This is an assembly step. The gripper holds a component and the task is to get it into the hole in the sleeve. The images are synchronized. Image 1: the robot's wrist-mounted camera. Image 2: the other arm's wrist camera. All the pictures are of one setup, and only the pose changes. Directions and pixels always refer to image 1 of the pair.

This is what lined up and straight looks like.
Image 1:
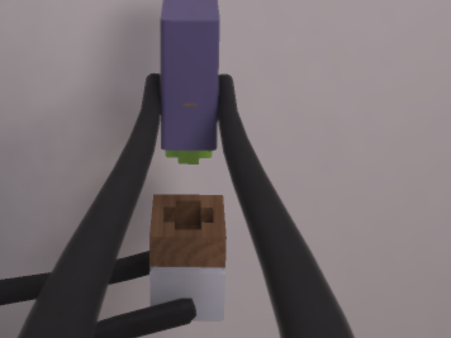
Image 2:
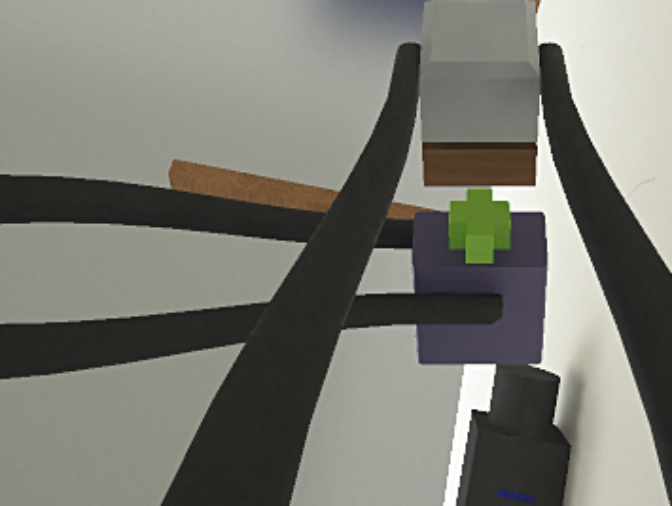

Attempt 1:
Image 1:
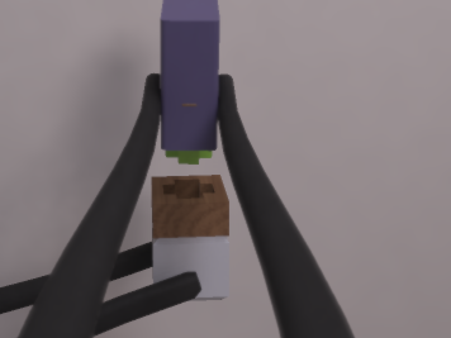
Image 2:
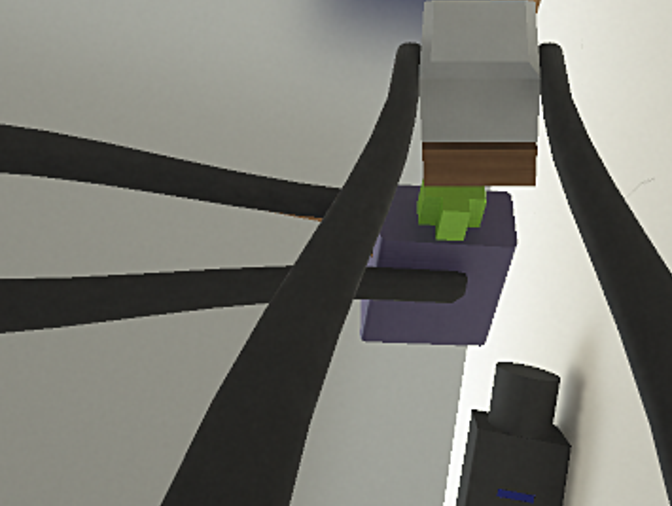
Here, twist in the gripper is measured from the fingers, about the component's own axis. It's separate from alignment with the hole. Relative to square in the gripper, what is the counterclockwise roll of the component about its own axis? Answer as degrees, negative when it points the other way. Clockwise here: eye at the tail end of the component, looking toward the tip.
0

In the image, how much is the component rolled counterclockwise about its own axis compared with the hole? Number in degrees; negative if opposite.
-4

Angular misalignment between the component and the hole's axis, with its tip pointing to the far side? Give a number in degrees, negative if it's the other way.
+10
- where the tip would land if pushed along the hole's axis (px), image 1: [189, 195]
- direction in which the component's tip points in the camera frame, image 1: [-0.01, 0.96, 0.29]
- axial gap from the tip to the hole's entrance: 10.0 mm

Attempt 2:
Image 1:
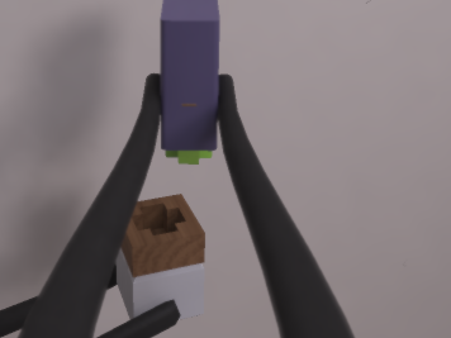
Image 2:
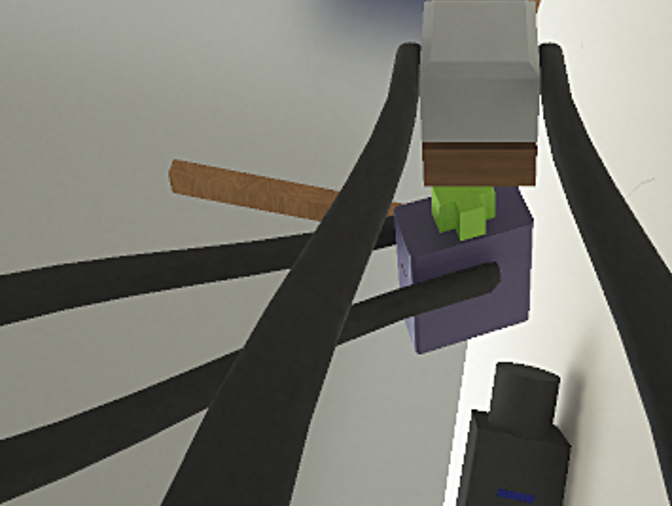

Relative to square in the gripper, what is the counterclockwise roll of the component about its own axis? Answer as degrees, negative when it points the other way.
0

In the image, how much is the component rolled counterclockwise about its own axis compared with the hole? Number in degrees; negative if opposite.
-19

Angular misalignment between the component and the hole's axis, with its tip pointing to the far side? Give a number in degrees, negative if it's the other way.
0
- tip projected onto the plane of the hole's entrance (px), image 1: [188, 220]
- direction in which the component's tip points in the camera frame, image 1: [-0.01, 0.96, 0.29]
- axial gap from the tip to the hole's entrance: 17.8 mm
